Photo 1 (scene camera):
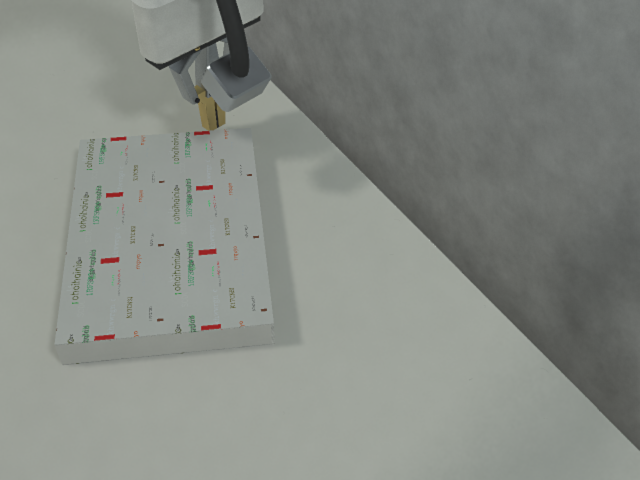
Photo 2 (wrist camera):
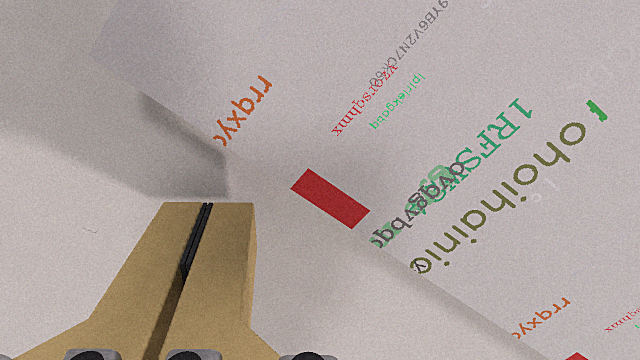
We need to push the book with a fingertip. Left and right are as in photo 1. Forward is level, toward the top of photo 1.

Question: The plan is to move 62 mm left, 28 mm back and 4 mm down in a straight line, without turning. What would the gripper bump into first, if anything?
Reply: The book
